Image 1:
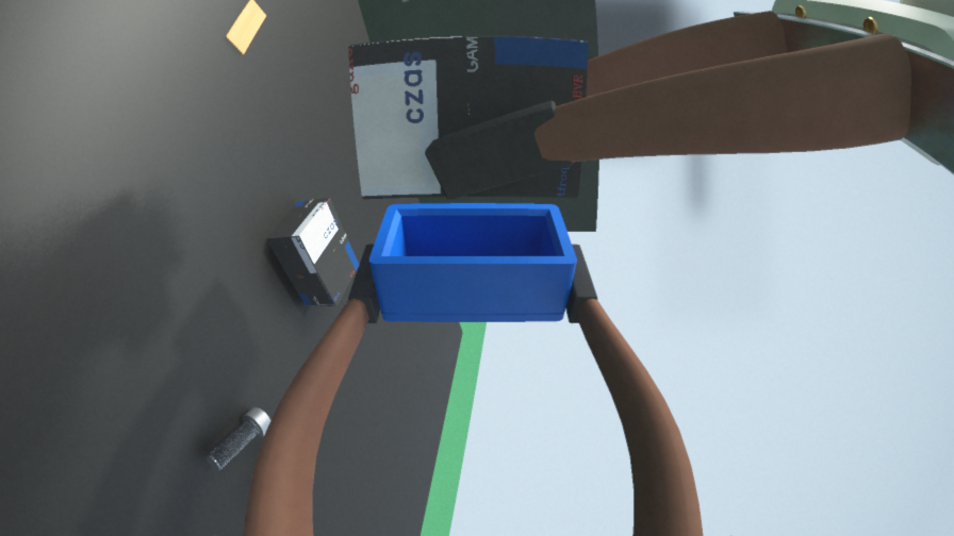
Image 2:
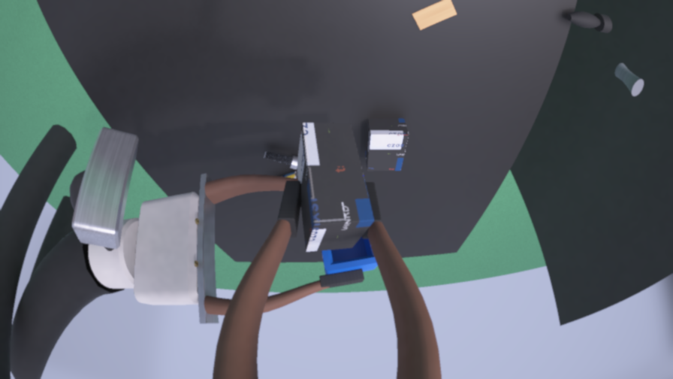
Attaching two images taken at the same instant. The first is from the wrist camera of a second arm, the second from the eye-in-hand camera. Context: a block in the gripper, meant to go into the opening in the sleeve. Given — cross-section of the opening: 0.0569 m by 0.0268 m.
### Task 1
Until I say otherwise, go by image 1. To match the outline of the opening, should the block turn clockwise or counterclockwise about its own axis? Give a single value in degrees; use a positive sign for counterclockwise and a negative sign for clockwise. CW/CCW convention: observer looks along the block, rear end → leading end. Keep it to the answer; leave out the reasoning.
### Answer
1
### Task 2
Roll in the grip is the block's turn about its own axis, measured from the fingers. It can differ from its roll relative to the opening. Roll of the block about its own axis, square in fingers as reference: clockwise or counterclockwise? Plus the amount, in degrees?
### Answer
9 degrees counterclockwise
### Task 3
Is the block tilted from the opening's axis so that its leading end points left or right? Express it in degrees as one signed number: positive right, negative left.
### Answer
1
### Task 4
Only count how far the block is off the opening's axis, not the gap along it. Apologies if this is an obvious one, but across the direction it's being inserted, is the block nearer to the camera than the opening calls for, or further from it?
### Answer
nearer
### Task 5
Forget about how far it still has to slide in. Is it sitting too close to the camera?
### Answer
Yes
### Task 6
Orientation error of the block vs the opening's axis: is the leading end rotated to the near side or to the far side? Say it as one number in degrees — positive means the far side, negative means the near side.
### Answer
-10
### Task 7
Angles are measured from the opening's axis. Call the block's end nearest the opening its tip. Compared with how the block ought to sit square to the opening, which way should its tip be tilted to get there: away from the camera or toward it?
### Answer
Away from the camera
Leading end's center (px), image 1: (470, 182)
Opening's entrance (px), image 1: (473, 229)
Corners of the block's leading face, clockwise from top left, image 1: (385, 173), (558, 172), (578, 198), (362, 199)
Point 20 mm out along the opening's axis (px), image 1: (473, 179)
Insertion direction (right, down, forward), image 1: [0.00, 0.77, 0.64]
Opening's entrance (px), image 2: (345, 218)
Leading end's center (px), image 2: (322, 204)
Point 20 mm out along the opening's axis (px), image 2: (347, 206)
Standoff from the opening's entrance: 26 mm
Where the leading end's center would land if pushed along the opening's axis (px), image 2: (323, 220)
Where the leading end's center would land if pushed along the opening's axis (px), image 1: (470, 255)
